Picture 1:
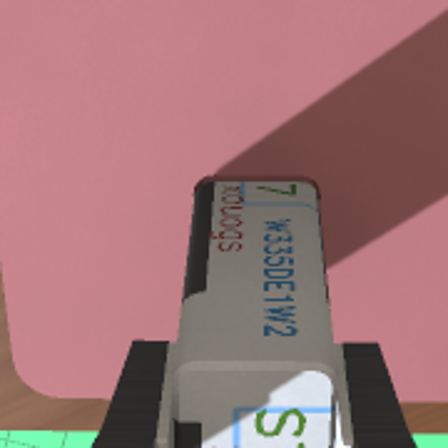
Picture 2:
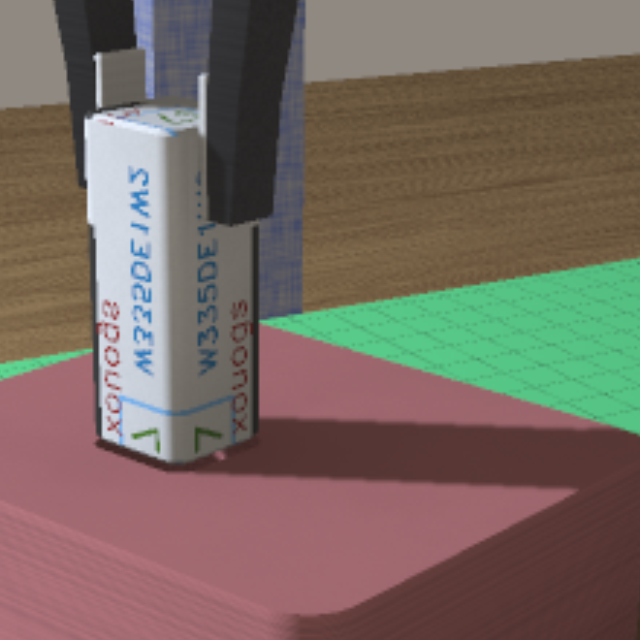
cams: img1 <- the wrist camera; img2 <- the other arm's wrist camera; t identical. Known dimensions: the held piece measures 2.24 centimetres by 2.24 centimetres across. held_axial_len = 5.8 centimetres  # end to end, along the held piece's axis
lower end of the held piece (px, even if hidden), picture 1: (256, 235)
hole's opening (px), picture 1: (256, 231)
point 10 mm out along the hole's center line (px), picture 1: (256, 258)
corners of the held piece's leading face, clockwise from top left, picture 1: (199, 183), (314, 184), (310, 284), (201, 283)
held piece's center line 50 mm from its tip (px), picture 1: (255, 397)
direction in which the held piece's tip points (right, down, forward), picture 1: [0.01, -0.49, 0.87]
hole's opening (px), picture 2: (178, 442)
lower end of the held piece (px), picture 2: (177, 436)
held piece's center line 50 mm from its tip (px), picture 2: (172, 159)
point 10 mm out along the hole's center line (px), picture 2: (177, 389)
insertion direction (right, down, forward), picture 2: [-0.04, 0.92, 0.39]
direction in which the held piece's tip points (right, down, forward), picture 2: [-0.04, 0.92, 0.39]
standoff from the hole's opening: 1.2 mm
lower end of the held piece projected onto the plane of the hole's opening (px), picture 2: (177, 442)
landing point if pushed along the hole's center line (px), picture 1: (256, 232)
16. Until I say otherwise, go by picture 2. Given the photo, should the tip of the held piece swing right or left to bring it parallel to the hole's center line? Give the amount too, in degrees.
0 degrees
